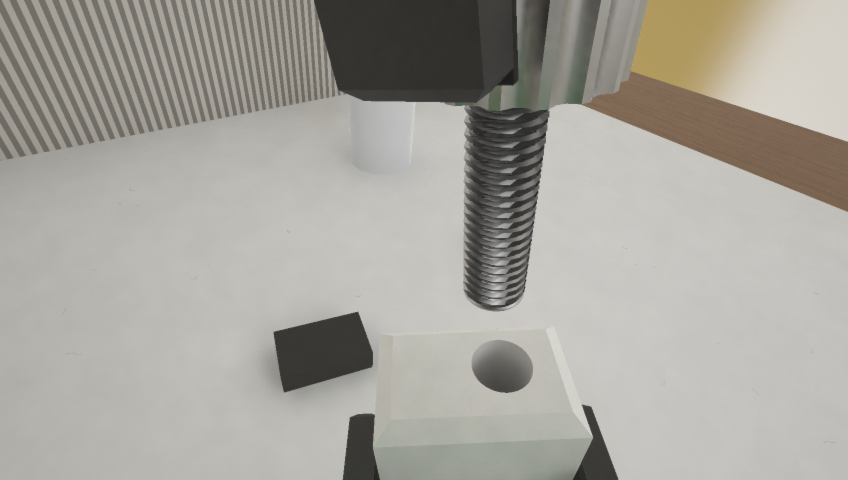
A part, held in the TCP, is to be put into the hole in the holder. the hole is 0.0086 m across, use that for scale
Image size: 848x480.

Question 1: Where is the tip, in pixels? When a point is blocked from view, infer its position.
[493, 289]
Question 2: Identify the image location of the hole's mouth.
[501, 364]
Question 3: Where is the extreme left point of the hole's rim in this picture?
[471, 359]
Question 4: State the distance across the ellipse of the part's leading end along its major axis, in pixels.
60 px
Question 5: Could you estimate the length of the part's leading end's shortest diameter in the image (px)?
42 px
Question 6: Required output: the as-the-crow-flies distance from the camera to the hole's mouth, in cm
6.2 cm
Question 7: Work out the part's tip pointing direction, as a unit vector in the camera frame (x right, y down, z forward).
[0.05, 0.78, 0.62]
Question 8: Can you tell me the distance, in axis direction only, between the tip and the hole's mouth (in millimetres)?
12.0 mm
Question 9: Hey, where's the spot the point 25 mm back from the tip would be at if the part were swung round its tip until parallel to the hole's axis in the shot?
[515, 96]
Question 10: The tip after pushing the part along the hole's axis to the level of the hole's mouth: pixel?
[486, 347]
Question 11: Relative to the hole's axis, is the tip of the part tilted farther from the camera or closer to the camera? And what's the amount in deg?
0 deg
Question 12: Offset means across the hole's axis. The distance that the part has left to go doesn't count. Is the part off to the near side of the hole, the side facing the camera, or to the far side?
far
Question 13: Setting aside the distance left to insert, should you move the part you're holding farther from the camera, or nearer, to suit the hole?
Nearer
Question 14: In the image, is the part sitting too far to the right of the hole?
No
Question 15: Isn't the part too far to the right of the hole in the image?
No
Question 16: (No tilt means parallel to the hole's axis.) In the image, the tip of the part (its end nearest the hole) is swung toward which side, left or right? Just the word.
right
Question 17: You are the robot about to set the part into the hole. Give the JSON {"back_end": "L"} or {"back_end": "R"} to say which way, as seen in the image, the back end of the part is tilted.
{"back_end": "L"}
